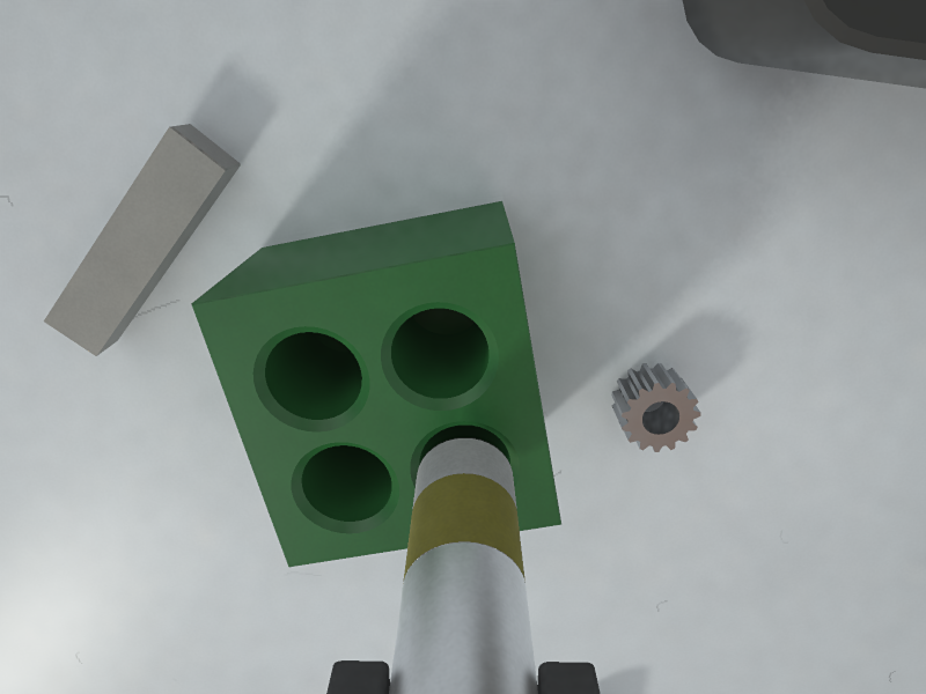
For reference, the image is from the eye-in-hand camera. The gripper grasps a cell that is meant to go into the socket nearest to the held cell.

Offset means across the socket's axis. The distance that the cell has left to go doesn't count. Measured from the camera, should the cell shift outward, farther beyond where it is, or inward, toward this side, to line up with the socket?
Outward

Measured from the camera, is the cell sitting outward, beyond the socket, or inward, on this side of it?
Inward
